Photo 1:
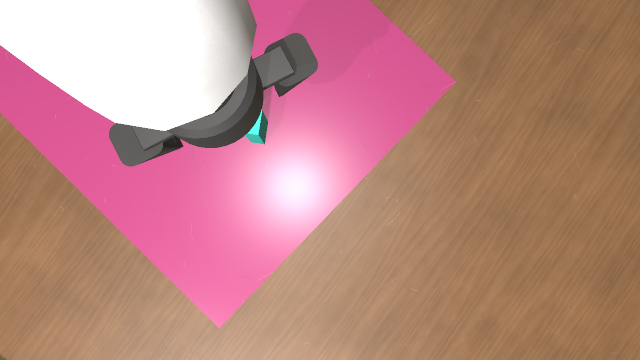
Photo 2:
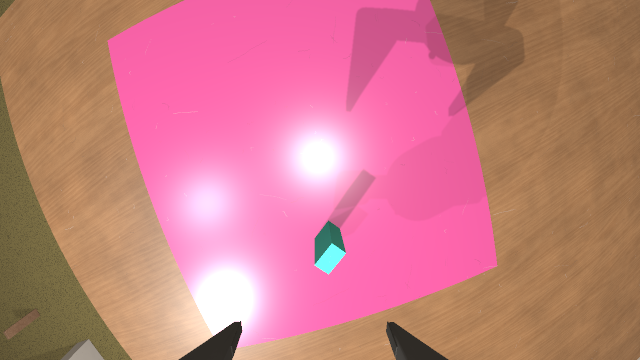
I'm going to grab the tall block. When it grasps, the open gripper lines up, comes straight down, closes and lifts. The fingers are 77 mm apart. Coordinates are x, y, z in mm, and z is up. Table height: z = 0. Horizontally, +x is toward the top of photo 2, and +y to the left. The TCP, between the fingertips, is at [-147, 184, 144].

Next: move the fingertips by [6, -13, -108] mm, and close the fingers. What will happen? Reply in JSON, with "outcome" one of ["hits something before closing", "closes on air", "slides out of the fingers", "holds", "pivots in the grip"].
{"outcome": "holds"}
